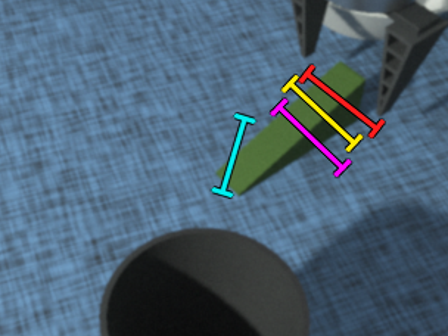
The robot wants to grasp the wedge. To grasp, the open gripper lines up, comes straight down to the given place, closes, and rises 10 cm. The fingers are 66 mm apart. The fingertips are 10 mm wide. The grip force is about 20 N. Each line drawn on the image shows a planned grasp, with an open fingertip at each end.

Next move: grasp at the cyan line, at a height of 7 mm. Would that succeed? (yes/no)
no
